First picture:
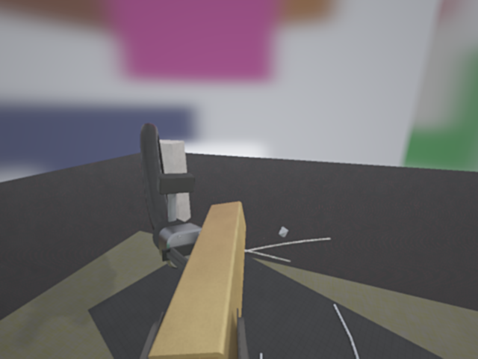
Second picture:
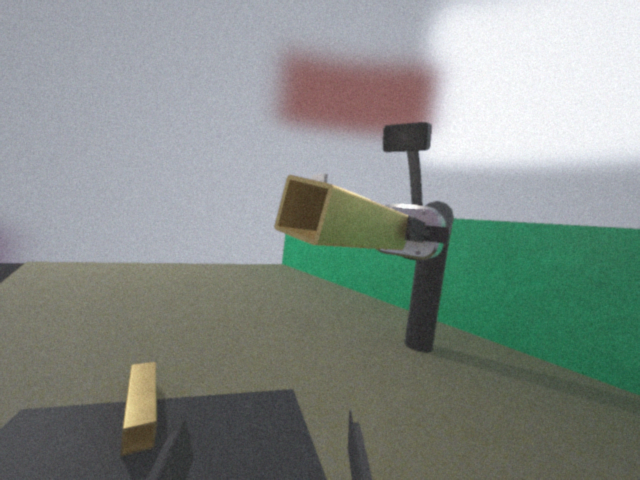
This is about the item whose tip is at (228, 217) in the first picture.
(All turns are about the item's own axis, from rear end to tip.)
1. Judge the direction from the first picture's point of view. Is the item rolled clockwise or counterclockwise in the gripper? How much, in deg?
Counterclockwise, 10 deg
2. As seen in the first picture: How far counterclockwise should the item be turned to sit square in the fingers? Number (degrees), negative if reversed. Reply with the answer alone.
-10
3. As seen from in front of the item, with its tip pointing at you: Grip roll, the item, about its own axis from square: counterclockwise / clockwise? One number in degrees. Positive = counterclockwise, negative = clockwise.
-10
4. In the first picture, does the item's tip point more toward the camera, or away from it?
Away
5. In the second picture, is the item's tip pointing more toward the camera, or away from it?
Toward
